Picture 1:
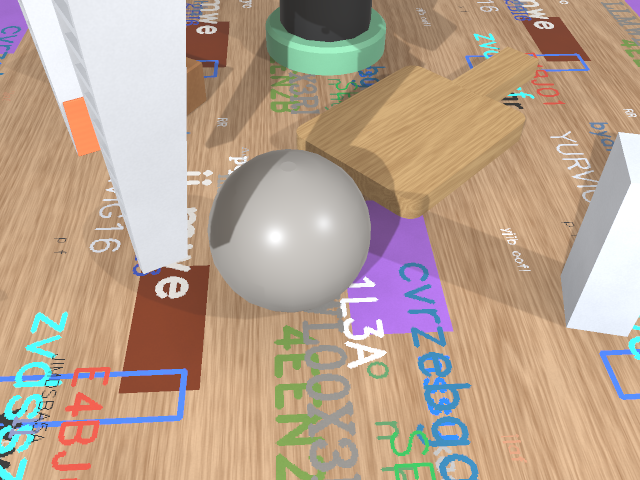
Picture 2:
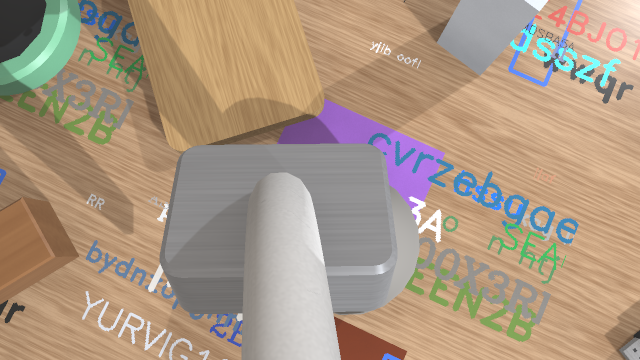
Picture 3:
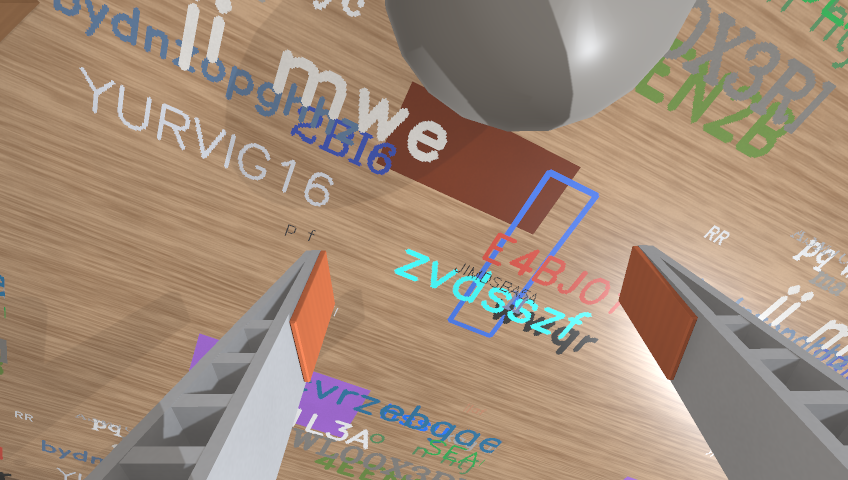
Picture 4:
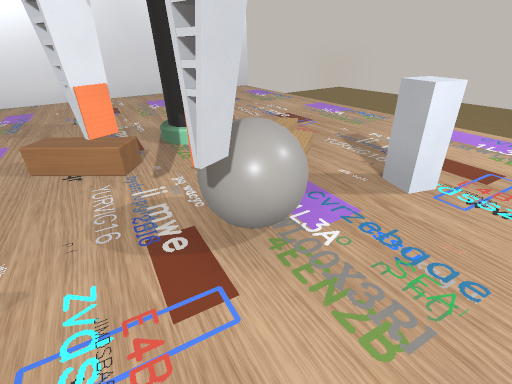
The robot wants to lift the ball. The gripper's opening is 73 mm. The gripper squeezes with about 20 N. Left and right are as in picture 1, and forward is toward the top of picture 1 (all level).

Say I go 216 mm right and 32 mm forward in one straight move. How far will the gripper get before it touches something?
About 166 mm
